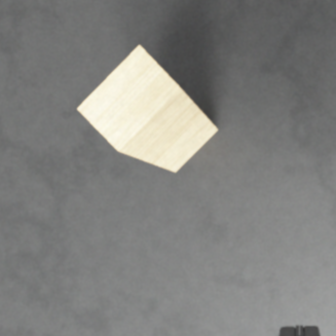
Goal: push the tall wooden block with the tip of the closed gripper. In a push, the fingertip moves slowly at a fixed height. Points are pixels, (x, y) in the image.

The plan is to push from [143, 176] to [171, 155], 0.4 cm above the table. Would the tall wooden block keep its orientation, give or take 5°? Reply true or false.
false

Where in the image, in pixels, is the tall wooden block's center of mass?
[160, 121]

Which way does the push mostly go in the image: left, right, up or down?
right
